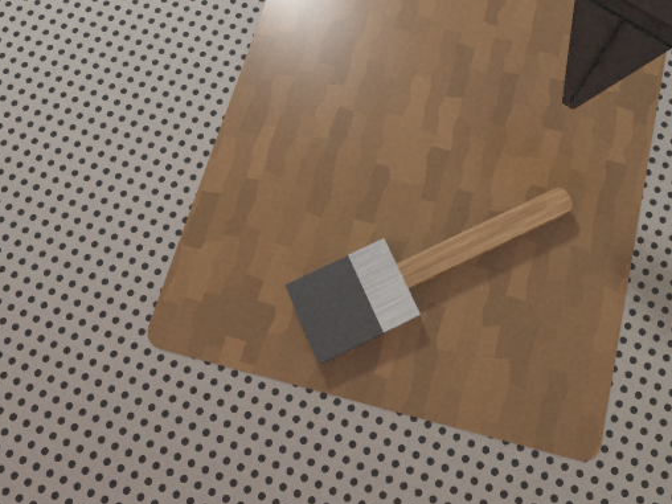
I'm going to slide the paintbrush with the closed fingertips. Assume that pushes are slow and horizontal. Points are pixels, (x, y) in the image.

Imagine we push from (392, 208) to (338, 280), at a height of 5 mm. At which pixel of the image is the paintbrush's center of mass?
(405, 275)

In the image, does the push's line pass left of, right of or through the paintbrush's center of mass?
Left of it

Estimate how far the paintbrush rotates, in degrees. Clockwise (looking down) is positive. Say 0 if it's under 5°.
-8
